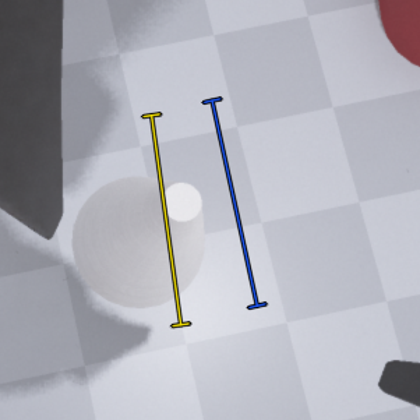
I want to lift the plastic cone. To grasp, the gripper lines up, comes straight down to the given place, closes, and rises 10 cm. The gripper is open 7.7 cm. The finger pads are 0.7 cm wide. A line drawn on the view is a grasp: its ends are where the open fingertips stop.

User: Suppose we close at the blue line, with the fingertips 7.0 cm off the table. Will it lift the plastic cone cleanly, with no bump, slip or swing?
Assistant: No
